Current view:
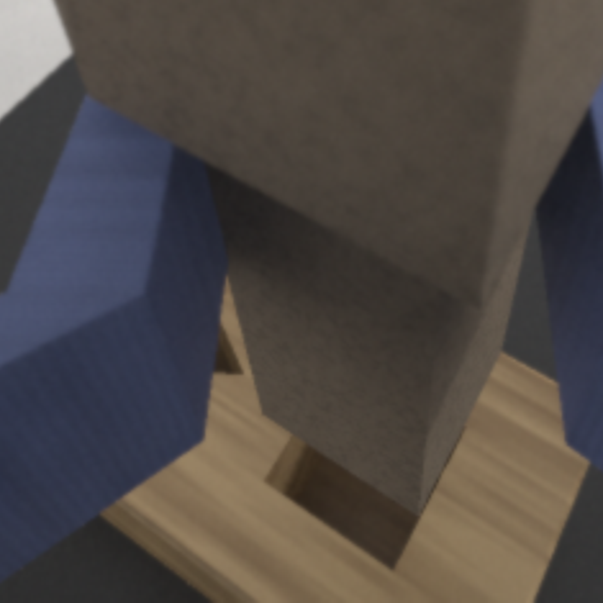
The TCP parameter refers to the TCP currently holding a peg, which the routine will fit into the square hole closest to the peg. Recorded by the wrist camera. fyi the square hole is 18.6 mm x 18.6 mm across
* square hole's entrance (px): (366, 453)
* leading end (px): (384, 382)
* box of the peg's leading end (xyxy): [262, 271, 500, 516]
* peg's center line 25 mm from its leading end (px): (384, 267)
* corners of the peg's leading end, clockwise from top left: (355, 271), (500, 352), (418, 516), (262, 414)
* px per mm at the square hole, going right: 8.0
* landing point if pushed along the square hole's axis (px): (384, 463)
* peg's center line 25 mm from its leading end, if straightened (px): (384, 267)

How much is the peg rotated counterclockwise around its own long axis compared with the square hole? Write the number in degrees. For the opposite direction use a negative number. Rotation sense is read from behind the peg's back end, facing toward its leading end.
0

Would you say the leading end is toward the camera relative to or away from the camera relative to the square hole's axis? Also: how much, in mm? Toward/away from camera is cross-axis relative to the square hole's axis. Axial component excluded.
1.3 mm toward

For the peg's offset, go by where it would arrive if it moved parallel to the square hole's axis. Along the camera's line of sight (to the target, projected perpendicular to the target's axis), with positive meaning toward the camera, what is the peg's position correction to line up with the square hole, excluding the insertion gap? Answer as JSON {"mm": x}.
{"mm": -1.3}

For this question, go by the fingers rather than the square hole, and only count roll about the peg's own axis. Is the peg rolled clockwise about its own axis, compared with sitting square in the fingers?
yes
